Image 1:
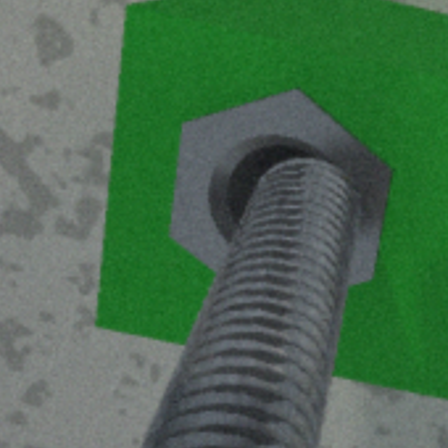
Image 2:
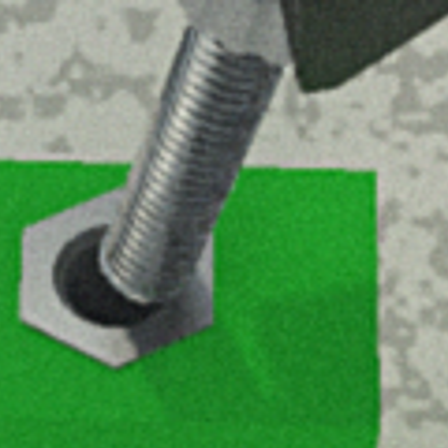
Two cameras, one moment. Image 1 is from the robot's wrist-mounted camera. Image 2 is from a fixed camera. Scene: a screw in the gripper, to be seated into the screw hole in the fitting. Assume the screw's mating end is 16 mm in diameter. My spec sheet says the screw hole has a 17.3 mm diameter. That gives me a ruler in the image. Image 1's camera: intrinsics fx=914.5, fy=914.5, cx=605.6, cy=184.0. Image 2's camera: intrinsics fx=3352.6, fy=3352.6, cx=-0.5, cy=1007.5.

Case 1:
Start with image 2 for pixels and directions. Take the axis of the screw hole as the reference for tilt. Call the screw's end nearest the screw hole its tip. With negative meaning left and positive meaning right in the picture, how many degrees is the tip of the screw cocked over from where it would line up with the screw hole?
-10°
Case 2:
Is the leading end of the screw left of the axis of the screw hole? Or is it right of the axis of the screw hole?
Right
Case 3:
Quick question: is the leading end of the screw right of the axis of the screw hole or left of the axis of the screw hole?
Right
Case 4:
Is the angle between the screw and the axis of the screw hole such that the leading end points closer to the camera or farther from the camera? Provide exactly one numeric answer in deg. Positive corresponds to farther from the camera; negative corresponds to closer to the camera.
7
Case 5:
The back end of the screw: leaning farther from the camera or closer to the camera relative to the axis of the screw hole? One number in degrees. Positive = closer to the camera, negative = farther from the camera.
7
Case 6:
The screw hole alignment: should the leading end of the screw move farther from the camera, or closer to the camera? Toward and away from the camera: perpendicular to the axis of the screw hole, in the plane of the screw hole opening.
Closer
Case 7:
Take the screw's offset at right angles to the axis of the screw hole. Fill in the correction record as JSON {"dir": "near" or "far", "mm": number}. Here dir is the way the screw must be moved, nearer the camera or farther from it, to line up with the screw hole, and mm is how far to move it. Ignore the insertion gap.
{"dir": "near", "mm": 1.7}
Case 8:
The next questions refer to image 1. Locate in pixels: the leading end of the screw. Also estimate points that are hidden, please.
(308, 203)
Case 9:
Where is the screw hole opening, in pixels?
(279, 203)
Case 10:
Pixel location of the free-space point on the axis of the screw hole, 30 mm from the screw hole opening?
(196, 277)
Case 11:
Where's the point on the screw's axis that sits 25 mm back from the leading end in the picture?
(281, 291)
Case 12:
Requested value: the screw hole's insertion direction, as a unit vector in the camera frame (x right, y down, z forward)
[-0.01, -0.28, 0.96]
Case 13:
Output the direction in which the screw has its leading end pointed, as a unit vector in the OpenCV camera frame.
[-0.16, -0.42, 0.89]
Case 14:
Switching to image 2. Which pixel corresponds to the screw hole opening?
(117, 276)
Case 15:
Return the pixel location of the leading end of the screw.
(146, 262)
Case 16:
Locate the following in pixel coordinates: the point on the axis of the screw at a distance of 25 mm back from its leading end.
(180, 180)
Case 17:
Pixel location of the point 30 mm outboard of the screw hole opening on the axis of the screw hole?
(123, 155)
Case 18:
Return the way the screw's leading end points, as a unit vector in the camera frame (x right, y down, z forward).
[-0.17, 0.30, 0.94]
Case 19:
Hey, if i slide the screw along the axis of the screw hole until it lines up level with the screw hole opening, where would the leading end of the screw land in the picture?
(145, 268)
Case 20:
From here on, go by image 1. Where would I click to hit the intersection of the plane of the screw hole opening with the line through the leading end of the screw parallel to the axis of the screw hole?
(311, 200)
